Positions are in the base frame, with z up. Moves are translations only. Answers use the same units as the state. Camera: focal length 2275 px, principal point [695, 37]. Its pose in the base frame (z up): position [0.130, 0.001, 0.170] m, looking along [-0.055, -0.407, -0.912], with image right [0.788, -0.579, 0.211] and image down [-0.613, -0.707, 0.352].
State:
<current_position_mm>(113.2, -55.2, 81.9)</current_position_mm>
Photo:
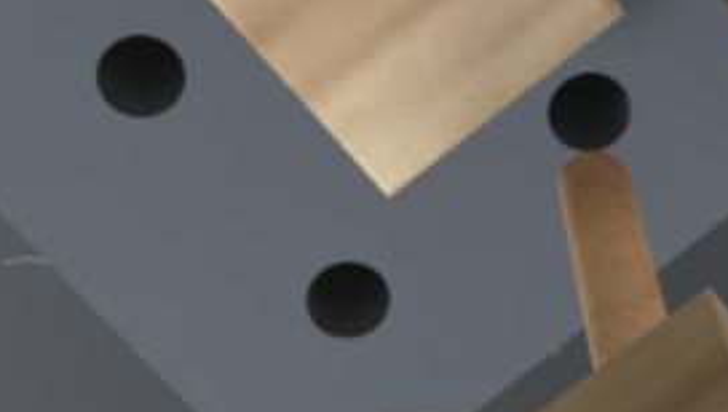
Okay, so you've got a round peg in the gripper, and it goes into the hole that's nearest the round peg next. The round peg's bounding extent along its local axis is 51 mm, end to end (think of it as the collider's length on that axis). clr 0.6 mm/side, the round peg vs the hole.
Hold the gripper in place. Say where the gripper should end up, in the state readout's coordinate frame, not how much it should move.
(113.2, -55.2, 81.9)
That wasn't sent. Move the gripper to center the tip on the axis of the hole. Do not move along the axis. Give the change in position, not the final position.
(1.0, -0.8, 0.1)
